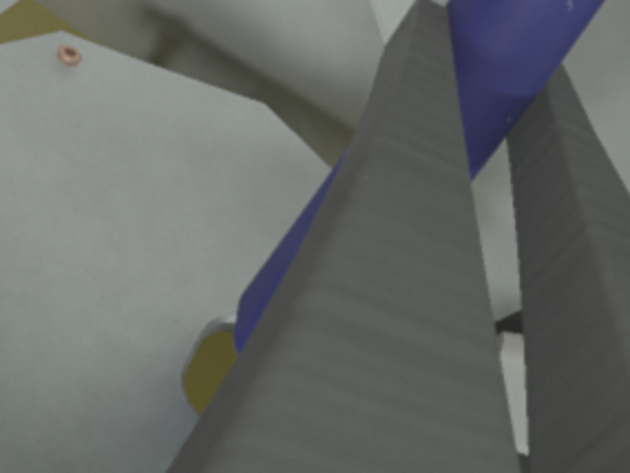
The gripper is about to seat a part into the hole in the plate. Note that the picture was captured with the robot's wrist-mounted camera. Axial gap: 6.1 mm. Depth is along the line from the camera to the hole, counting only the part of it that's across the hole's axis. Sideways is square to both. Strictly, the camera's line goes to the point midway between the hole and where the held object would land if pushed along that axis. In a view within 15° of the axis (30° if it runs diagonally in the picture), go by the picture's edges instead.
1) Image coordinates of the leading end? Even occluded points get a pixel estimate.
[272, 339]
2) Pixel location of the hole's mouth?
[238, 372]
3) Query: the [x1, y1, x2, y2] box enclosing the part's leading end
[237, 296, 305, 384]
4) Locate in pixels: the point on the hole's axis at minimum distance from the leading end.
[255, 352]
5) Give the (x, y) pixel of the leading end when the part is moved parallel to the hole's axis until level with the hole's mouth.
[255, 359]
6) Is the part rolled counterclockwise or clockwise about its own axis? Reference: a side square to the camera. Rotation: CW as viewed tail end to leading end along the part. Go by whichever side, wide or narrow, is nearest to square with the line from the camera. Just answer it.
Counterclockwise
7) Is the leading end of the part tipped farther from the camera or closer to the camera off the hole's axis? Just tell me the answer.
Closer
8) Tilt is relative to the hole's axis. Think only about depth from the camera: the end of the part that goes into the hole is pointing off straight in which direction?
Toward the camera
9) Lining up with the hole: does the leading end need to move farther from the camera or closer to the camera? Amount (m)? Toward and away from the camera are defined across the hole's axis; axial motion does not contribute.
Closer, 0.0046 m
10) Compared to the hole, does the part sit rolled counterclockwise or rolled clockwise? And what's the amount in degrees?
Counterclockwise, 11.2 degrees
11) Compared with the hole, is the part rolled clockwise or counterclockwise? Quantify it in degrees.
Counterclockwise, 11.2 degrees
